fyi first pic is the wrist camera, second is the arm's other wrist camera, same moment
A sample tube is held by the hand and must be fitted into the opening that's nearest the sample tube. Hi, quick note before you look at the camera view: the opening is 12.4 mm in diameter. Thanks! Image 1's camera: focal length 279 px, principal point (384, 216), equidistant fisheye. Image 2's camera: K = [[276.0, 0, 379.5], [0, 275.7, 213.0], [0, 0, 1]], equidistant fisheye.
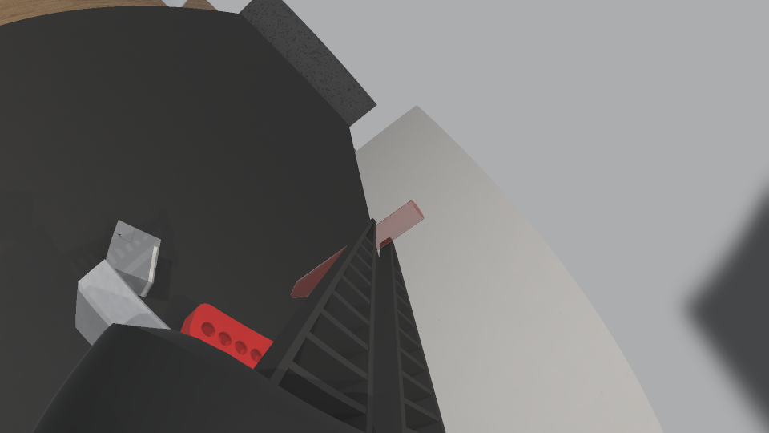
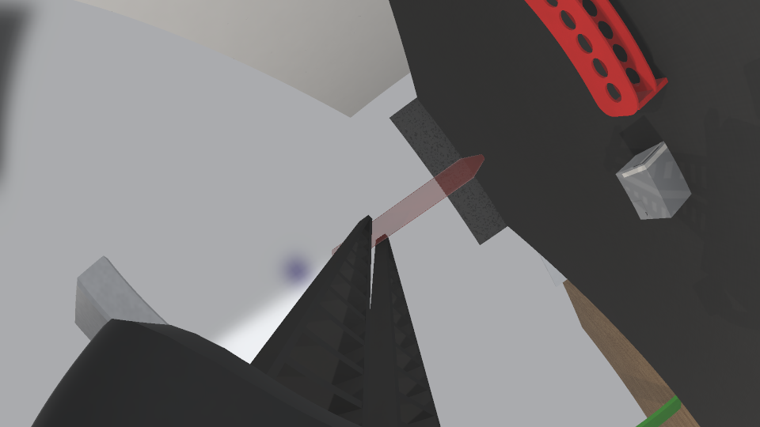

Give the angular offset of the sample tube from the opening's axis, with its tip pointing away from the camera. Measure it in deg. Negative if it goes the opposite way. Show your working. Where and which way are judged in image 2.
If it were straight, the sample tube would be seen about 80° from end-on
It's seen about 80° from end-on
Its tail end leans 80 - 80 = 0°
=> 0
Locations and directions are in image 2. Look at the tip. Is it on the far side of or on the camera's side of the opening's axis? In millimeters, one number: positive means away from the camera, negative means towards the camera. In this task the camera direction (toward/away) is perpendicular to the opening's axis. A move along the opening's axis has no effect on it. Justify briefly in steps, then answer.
Image 2: tip at (483, 156), opening at (599, 68)
Image 1: tip at (292, 295), opening at (224, 338)
Let g be the gap along the axis, d the offset away from image 2's camera, and s the offset downward in image 2
s ≈ 1.4 mm
In image 2 it looks 66.7 mm out along the axis: 0.77 g + 0.64 d = 66.7
In image 1 it looks 1.3 mm across the axis (down is positive): -0.68 d - 0.74 s = 1.3
Solving: g = 89.5 mm, d = -3.4 mm
=> -3.4
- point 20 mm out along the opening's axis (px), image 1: (236, 330)
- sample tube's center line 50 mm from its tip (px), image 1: (355, 252)
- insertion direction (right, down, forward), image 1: [-0.79, 0.56, 0.25]
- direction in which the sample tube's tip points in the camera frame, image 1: [-0.79, 0.56, 0.25]
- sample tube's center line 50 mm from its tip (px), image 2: (397, 217)
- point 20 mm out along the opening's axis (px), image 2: (578, 83)
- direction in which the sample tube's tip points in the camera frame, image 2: [0.79, -0.56, -0.25]
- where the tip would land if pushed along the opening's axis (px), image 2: (603, 68)
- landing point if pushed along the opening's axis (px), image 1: (223, 342)
